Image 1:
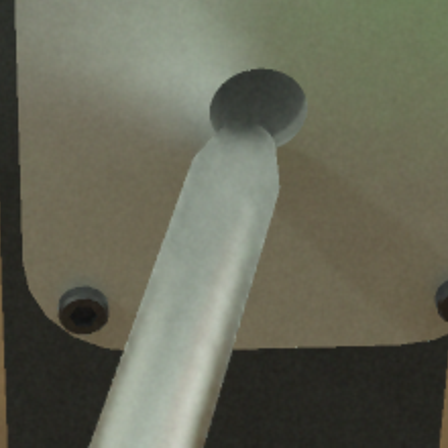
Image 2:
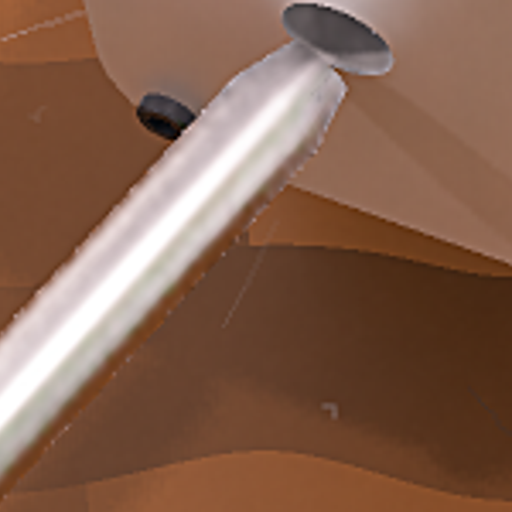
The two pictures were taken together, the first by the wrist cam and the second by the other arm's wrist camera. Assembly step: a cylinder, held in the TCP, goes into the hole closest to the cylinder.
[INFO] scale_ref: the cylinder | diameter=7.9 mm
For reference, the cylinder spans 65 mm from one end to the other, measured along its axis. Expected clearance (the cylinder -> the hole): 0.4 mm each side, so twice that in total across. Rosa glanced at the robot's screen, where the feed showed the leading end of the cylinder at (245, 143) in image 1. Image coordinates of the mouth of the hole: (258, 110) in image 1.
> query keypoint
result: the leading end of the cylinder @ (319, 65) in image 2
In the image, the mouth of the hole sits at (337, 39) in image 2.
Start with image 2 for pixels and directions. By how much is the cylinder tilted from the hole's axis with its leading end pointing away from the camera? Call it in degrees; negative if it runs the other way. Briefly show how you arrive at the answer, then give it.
If it were straight, the cylinder would be seen about 65° from end-on
It's seen about 78° from end-on
Its rear end leans 78 - 65 = 13° away from the camera, so its leading end points toward the camera
=> -13
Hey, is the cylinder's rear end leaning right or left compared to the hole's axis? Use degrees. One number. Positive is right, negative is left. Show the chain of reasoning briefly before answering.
Leading end at (319, 65)
30 mm back along its center line: (33, 380)
If it were straight, that would be at (139, 429)
The difference has a component of 119.0 px left
At about 14.73 px/mm, that's 119.0 / 14.73 = 8.1 mm
Its rear end leans asin(8.1 / 30) = 16° that way, so its leading end points right
=> -16
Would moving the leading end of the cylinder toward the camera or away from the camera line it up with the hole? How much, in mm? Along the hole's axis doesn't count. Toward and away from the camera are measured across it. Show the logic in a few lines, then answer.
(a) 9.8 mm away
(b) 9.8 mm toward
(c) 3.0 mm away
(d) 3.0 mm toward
Image 2: leading end at (319, 65), hole at (337, 39)
Image 1: leading end at (245, 143), hole at (258, 110)
Let g be the gap along the axis, d the offset away from image 2's camera, and s the offset to the right in image 2
s ≈ -0.3 mm
In image 2 it looks 2.2 mm out along the axis: 0.9 g + 0.44 d = 2.2
In image 1 it looks -1.7 mm across the axis (right is positive): -0.48 d + 0.87 s = -1.7
Solving: g = 1.0 mm, d = 3.0 mm
=> d
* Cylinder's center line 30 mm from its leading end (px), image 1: (161, 400)
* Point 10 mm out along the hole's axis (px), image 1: (273, 175)
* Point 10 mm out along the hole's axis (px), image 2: (279, 156)
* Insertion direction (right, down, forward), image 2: [0.39, -0.81, 0.43]
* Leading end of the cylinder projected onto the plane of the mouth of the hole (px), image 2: (325, 53)
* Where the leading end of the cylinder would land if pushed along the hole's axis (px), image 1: (244, 137)
